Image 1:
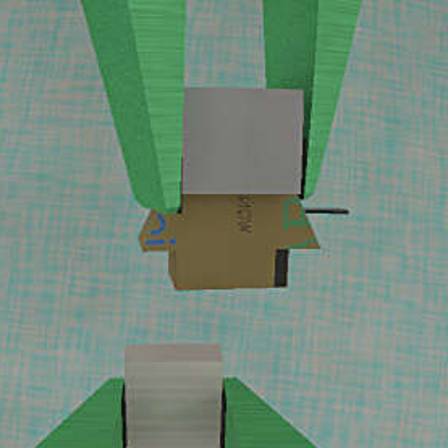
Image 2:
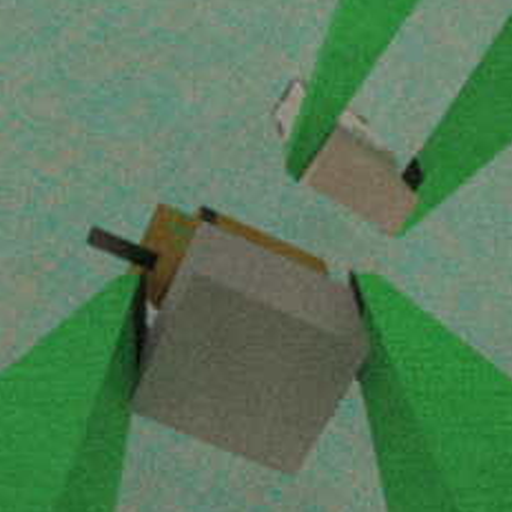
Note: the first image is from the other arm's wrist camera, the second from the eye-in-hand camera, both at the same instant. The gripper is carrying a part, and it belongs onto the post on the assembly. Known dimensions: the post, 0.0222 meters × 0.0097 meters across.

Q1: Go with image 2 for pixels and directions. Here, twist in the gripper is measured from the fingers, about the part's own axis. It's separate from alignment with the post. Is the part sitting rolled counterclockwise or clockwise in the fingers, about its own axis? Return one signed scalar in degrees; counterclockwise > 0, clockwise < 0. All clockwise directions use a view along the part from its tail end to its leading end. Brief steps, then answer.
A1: Across its leading end, its midline runs from [183, 238] to [310, 294]
Square in the fingers, that would run from [177, 267] to [318, 266]
So it's rolled about 26° clockwise
Final answer: -26
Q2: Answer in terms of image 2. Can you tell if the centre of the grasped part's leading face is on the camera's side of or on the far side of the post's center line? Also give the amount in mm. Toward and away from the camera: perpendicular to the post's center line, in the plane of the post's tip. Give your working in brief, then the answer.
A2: Image 2: leading end at [247, 266], post at [363, 192]
Image 1: leading end at [226, 280], post at [173, 352]
Let g be the gap along the axis, d the offset away from image 2's camera, and s the offset to the right in image 2
s ≈ -27.3 mm
In image 2 it looks 1.3 mm out along the axis: 0.28 g + 0.93 d + 0.24 s = 1.3
In image 1 it looks 18.6 mm out along the axis: 0.91 g + 0.28 d - 0.32 s = 18.6
Solving: g = 9.1 mm, d = 5.7 mm
Final answer: 5.7 mm to the far side
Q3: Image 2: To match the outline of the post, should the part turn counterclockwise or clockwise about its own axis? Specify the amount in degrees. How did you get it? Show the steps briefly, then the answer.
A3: Across its leading end, its midline runs from [183, 238] to [310, 294]
Matched to the post, that would run from [186, 232] to [307, 300]
So it's rolled about 6° counterclockwise
Final answer: 6° clockwise
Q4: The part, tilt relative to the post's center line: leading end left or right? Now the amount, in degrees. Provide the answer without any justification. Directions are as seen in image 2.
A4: 2° right
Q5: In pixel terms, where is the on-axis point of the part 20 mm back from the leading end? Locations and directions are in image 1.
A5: [228, 204]
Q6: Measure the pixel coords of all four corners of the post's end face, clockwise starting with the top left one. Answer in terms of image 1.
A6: [126, 344], [220, 343], [223, 361], [124, 361]
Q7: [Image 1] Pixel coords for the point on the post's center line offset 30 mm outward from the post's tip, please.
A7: [172, 225]
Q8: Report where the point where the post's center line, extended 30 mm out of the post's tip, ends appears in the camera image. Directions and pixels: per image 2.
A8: [387, 232]
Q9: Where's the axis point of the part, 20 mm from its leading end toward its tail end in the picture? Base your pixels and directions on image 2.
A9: [247, 306]
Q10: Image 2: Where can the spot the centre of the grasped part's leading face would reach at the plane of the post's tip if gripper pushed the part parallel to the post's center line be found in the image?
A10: [246, 252]
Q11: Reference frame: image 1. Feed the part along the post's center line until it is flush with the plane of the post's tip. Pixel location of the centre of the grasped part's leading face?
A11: [225, 313]
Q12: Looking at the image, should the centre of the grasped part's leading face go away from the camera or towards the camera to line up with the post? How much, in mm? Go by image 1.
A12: 24.8 mm towards
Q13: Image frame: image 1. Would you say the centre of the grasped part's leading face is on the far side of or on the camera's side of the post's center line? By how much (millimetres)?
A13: 24.8 mm to the far side
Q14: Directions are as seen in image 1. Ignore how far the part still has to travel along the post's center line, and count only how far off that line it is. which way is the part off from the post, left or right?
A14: right
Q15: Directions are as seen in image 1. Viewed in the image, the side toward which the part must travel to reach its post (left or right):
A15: Left
